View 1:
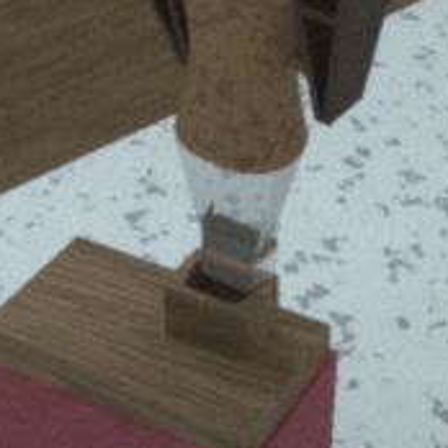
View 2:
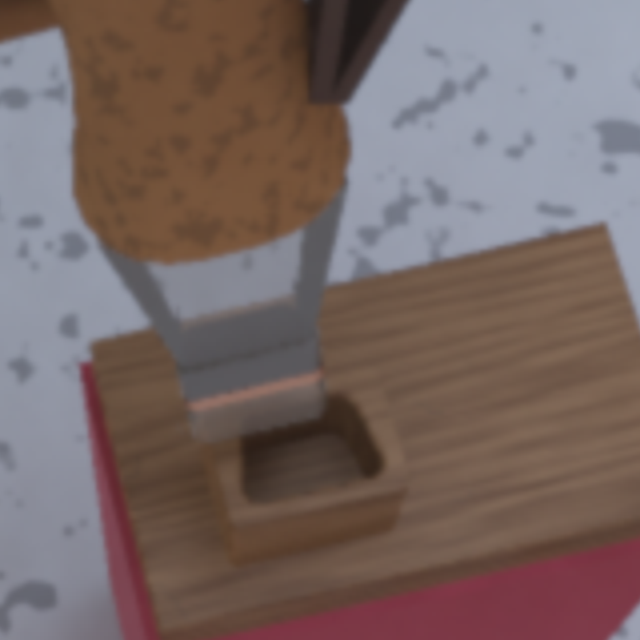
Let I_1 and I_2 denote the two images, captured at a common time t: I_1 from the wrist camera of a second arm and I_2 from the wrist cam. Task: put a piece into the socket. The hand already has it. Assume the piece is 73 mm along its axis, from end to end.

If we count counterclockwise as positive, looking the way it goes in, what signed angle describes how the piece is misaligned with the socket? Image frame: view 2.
-3°
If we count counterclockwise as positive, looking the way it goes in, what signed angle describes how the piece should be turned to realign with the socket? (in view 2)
3°
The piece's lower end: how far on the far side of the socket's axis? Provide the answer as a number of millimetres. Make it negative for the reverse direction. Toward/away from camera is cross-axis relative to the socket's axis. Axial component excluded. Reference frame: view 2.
1.7
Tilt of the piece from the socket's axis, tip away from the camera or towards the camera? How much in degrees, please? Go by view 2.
6° towards
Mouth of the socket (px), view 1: (221, 279)
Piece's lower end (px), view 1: (235, 268)
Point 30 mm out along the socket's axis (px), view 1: (222, 156)
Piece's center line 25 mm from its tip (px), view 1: (239, 179)
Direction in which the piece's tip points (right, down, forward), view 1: [-0.05, 0.68, 0.73]
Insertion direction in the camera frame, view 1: [-0.03, 0.80, 0.60]
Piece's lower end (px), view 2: (254, 396)
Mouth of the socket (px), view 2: (305, 446)
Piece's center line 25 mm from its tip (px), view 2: (226, 247)
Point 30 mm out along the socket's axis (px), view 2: (328, 314)
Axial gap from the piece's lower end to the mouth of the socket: 7.4 mm
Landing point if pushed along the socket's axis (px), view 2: (252, 425)
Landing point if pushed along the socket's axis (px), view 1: (234, 298)
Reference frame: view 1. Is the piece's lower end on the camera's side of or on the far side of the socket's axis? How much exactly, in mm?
5.7 mm to the camera's side
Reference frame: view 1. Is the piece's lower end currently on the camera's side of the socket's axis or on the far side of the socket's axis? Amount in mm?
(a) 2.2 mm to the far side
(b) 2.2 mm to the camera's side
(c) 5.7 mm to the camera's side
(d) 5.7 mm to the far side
c
